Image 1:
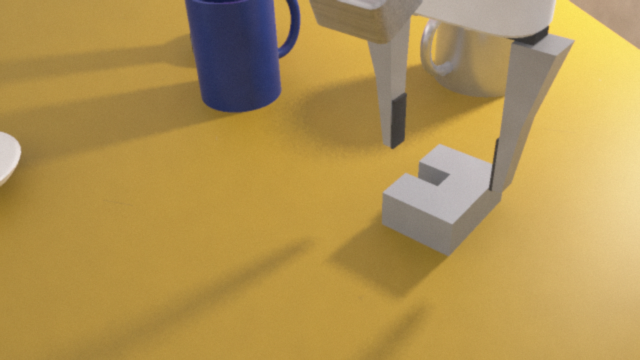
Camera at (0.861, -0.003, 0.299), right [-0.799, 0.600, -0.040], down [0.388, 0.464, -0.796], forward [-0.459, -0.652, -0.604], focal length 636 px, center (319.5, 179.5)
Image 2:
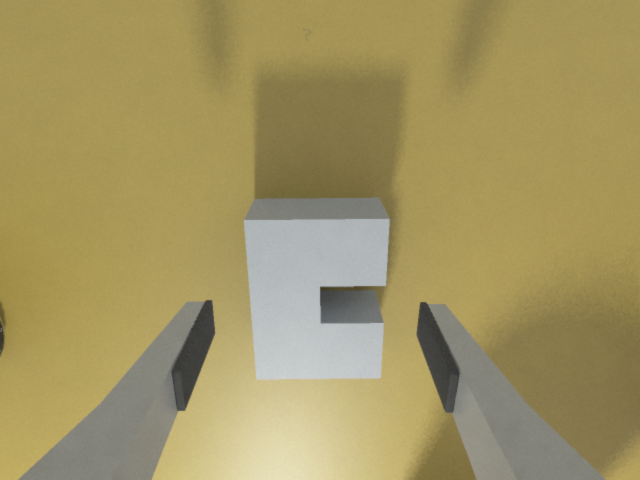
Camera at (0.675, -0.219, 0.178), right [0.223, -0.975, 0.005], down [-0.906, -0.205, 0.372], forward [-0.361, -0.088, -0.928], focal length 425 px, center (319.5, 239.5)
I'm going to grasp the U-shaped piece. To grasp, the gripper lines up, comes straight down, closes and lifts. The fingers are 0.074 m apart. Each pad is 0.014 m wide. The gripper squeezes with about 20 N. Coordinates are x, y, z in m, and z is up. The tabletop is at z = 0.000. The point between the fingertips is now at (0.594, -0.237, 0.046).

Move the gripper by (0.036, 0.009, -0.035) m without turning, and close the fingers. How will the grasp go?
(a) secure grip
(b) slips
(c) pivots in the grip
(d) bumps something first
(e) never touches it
b

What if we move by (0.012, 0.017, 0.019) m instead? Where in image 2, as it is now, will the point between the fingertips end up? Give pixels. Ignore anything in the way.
(269, 308)

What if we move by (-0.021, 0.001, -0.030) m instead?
(304, 319)
